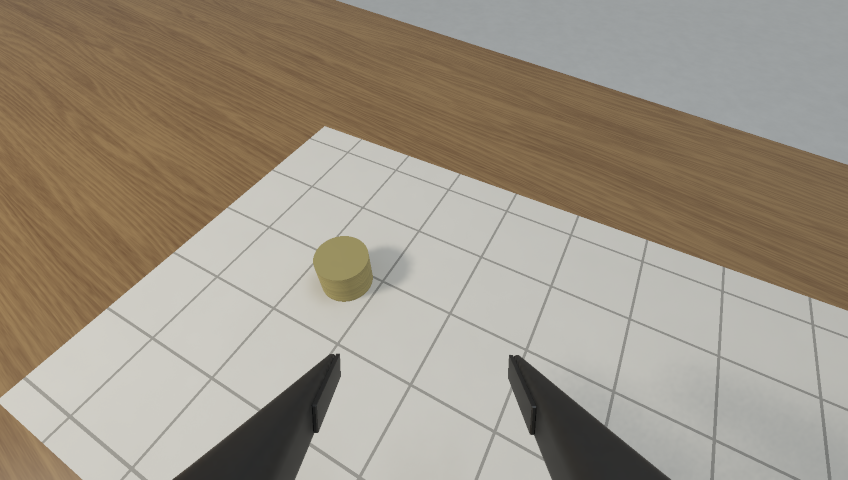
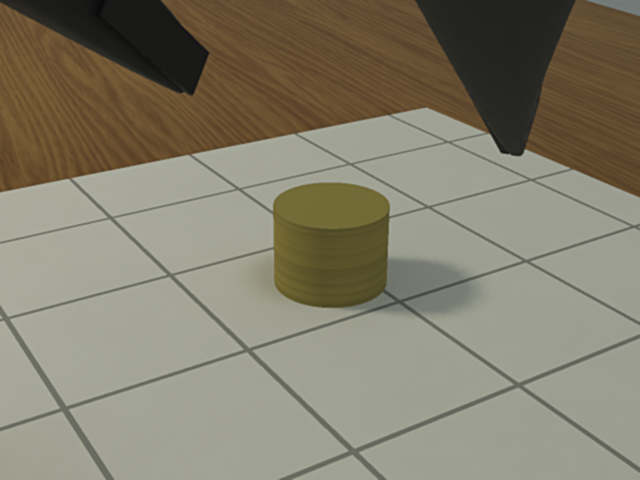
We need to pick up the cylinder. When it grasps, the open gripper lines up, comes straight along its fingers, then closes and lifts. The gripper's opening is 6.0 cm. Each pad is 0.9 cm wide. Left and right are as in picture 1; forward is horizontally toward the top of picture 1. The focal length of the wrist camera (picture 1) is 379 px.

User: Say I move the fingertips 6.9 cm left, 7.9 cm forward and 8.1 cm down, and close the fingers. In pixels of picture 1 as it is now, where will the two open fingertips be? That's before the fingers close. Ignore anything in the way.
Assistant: (273, 291) and (364, 291)

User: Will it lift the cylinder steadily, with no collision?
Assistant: No.

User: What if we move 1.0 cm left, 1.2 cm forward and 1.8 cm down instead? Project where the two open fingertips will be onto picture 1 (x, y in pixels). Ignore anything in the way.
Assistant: (327, 353) and (471, 354)

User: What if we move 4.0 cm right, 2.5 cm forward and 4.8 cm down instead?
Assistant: (443, 350) and (564, 351)
